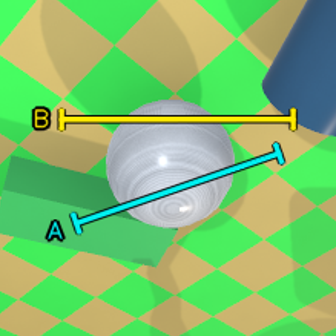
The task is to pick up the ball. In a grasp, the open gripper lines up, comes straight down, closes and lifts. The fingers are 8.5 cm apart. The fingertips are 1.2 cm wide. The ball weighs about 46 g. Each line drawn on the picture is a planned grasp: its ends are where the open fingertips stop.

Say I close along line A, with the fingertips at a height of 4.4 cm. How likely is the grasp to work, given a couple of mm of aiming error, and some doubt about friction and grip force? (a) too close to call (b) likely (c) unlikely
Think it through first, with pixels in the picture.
Open fingertips: (76, 223) and (278, 153)
Way in: clear.
The fingers overlap it by 0.9 cm from their tips.
They meet a corner or a slope.
That's too steep for friction to hold.
Answer: c
